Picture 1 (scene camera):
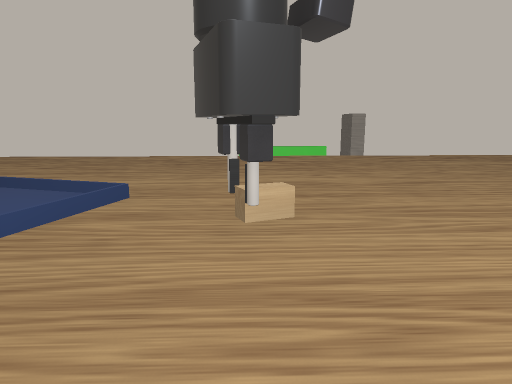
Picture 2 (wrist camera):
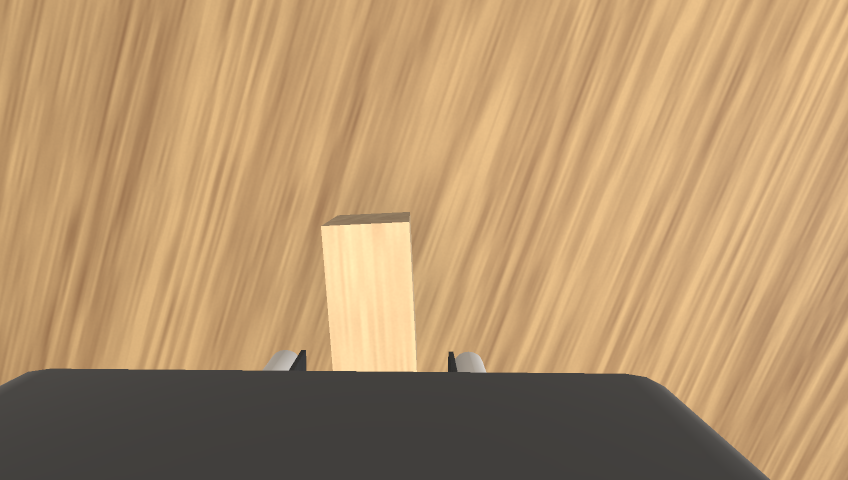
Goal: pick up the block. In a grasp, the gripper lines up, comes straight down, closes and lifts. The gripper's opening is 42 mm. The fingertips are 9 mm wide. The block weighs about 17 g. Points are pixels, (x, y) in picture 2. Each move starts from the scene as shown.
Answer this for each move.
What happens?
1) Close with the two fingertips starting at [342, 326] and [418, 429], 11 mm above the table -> A finger hits the block on the way in.
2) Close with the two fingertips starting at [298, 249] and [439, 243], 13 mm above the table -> It's held firmly, and lifts cleanly.
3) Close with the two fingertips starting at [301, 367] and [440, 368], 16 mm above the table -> It's held firmly, and lifts cleanly.
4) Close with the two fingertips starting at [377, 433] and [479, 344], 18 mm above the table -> The fingers miss it, and close on air.
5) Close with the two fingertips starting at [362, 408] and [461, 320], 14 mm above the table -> It slips out as the fingers close.
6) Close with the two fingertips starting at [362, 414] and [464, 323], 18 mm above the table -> A finger catches its edge, and pushes it aside.
